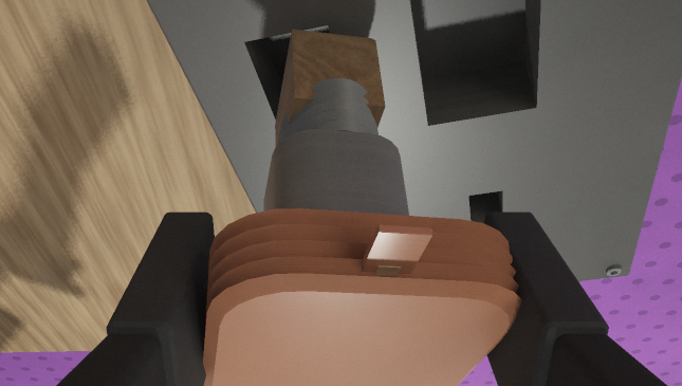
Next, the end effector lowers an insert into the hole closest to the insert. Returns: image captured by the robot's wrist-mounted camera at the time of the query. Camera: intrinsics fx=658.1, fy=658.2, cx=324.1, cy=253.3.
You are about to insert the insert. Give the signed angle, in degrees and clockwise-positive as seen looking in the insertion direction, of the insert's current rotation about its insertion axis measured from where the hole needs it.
+24°
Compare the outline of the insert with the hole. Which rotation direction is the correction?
Counterclockwise
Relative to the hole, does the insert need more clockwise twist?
No.
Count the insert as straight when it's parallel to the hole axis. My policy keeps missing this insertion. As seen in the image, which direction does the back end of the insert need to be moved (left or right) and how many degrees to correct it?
Left, 3 degrees
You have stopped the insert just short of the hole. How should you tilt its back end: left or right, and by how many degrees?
Left, 3°
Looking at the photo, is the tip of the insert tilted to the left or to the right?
To the left.
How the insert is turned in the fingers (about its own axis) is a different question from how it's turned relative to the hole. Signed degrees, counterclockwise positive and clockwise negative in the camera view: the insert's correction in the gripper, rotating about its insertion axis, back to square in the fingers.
11°
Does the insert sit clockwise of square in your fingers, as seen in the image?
Yes
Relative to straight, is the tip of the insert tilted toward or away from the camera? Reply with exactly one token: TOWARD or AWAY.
TOWARD
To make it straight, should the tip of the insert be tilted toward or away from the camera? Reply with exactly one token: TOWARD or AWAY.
AWAY
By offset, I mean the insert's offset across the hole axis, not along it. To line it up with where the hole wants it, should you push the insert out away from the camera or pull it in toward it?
Push out
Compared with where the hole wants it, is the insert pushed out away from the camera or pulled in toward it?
Pulled in
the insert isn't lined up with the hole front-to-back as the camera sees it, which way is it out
forward, toward the camera
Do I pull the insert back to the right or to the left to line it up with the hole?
left
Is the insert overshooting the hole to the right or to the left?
right
